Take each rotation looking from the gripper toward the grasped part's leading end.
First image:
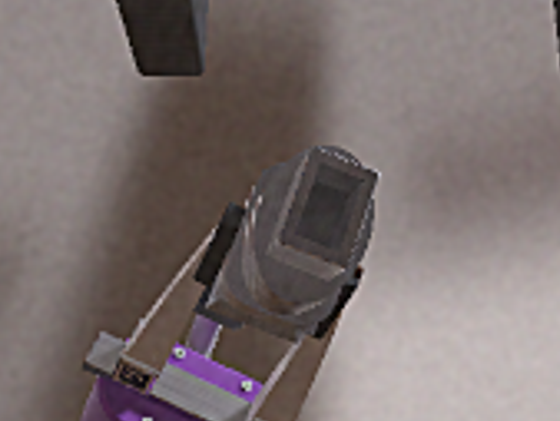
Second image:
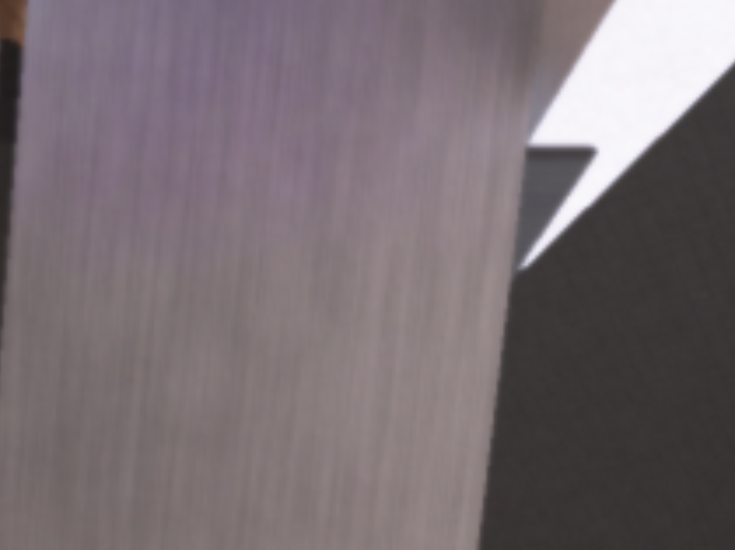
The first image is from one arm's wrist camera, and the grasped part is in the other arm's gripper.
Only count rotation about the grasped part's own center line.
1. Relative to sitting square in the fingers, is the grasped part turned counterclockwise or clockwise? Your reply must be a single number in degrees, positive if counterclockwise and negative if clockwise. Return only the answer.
-4
